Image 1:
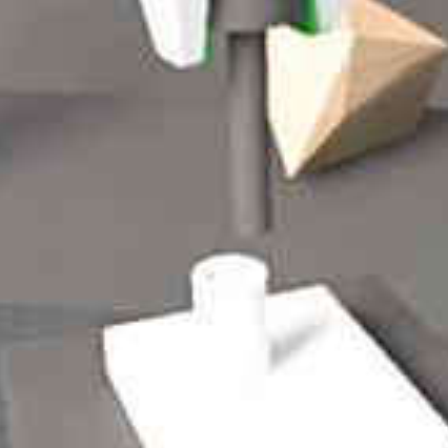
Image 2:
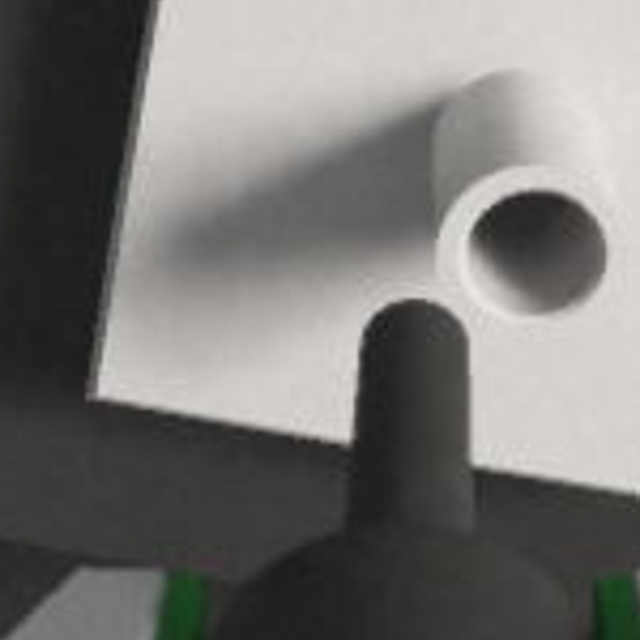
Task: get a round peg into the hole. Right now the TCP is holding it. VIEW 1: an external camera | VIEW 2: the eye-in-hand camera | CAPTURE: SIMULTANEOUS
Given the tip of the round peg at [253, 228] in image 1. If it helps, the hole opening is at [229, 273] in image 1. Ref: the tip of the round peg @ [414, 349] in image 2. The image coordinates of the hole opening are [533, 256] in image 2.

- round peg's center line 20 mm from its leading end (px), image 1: [250, 126]
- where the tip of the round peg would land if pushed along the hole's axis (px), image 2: [414, 317]
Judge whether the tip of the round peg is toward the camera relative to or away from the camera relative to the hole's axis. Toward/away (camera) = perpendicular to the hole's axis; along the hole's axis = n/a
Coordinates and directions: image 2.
away
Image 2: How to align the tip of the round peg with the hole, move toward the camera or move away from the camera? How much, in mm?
toward, 3.7 mm
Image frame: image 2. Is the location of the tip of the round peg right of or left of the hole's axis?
left
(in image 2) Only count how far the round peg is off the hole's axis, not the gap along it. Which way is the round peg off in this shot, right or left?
It's off to the left.
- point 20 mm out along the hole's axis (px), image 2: [552, 385]
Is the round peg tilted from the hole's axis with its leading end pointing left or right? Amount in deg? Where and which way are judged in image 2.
right, 1.1°
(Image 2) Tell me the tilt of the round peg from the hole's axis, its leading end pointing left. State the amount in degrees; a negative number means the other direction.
-1.1
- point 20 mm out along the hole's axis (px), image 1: [224, 171]
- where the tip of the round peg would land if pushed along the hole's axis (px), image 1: [254, 253]
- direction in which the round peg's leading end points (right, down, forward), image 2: [0.01, -0.37, 0.93]
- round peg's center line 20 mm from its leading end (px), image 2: [409, 495]
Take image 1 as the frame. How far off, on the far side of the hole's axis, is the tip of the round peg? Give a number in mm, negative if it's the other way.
7.6
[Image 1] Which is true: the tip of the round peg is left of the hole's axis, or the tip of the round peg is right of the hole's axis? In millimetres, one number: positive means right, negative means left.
4.7
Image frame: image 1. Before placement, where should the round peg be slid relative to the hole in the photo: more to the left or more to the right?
It should be slid more to the left.
